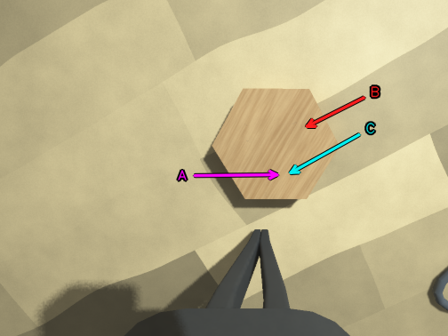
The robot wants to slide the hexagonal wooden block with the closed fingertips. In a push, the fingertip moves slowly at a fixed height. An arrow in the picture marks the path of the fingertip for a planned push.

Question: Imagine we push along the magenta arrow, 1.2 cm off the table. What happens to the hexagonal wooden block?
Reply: It slides, and turns counterclockwise by about 25° (seen from above).

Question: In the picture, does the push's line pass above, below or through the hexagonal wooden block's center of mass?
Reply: Below it

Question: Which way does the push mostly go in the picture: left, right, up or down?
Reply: right

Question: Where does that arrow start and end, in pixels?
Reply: From [194, 175] to [276, 174]
